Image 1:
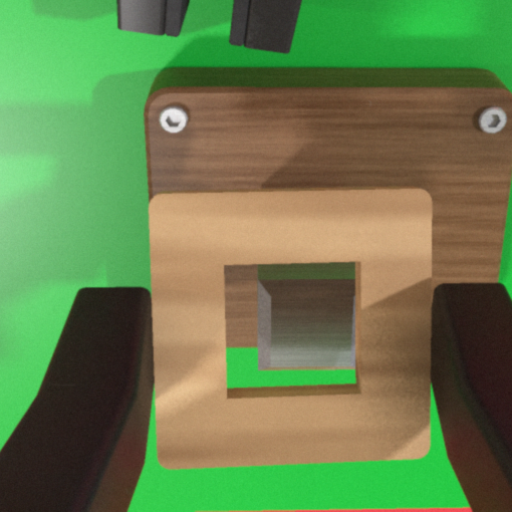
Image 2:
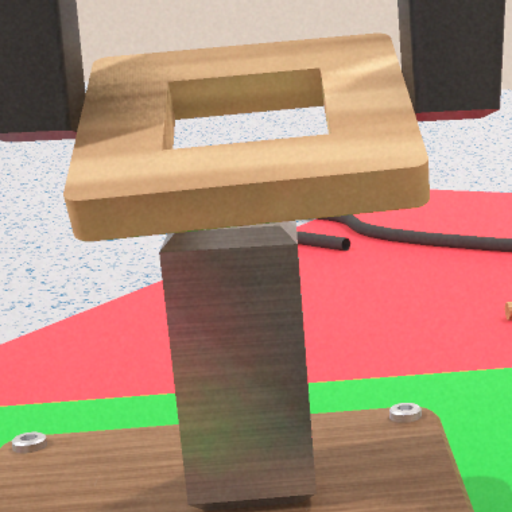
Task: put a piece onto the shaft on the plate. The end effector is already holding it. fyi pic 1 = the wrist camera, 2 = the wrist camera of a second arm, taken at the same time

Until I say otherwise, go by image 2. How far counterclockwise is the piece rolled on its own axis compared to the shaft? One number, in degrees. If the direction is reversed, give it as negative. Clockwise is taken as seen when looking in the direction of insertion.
+0.4
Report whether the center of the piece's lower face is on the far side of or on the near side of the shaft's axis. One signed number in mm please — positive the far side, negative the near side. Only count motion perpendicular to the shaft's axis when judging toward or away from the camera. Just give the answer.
-8
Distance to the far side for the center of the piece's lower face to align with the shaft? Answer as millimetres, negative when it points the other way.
+8
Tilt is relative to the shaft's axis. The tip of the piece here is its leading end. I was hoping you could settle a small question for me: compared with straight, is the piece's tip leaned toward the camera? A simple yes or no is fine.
No
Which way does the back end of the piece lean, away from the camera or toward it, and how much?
Toward the camera, 18.4 degrees.
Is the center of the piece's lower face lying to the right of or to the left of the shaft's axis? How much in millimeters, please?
right, 3 mm
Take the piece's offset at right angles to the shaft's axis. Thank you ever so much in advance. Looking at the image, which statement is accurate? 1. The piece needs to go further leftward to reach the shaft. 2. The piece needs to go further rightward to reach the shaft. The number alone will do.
1
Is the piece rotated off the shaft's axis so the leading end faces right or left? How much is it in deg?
right, 3.2 degrees
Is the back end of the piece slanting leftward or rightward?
It slants leftward.
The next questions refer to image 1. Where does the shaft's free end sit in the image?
(311, 332)
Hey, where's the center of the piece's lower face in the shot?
(290, 322)
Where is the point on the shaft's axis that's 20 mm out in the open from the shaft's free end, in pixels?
(320, 410)
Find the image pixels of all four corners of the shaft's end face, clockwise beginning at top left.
(271, 297), (354, 296), (350, 366), (270, 366)
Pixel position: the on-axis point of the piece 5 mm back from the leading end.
(293, 330)
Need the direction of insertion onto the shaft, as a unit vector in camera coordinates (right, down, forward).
[-0.04, -0.44, 0.90]
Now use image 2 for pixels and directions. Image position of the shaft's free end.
(230, 218)
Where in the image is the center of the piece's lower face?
(251, 146)
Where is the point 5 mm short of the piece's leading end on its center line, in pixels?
(245, 106)
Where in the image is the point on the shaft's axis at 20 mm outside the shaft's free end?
(214, 57)
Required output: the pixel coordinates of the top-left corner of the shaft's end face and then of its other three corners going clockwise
(183, 212), (279, 206), (279, 225), (175, 231)
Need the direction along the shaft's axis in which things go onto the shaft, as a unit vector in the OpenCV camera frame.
[0.03, 0.95, 0.32]
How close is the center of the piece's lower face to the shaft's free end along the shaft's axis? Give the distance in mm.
10 mm
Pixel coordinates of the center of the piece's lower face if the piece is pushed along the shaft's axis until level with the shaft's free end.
(258, 229)
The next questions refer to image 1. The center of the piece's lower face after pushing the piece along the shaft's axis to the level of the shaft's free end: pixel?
(288, 287)
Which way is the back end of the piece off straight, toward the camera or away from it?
Toward the camera, by 18.2°.
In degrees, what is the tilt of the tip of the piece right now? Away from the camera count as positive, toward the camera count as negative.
+18.2°
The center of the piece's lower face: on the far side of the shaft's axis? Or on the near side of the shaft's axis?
near side
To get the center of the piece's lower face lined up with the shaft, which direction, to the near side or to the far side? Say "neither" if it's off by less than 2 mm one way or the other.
far side
